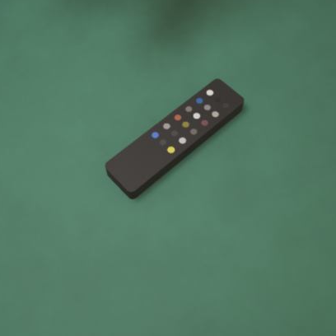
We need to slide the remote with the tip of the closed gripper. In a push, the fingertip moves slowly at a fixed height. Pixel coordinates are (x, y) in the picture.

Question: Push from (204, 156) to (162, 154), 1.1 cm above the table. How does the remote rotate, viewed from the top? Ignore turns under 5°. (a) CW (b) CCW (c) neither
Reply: a
